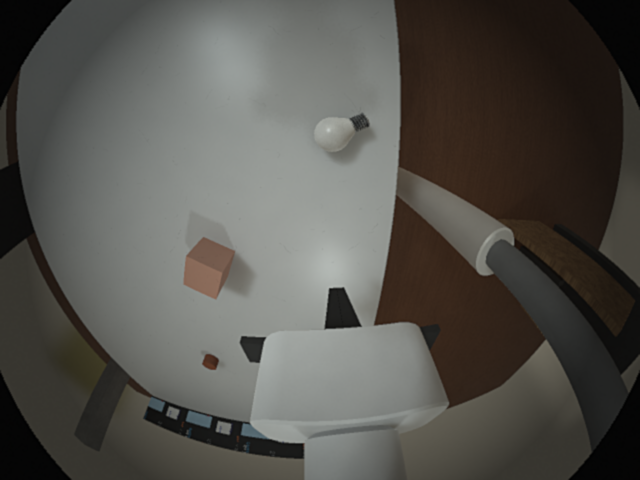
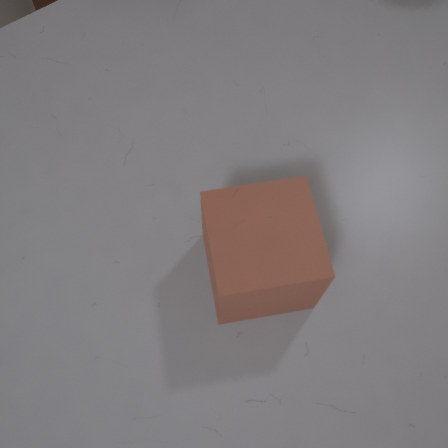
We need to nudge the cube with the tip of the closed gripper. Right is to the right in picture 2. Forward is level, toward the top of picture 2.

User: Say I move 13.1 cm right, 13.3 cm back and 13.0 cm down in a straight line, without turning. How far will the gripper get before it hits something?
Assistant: About 15.9 cm
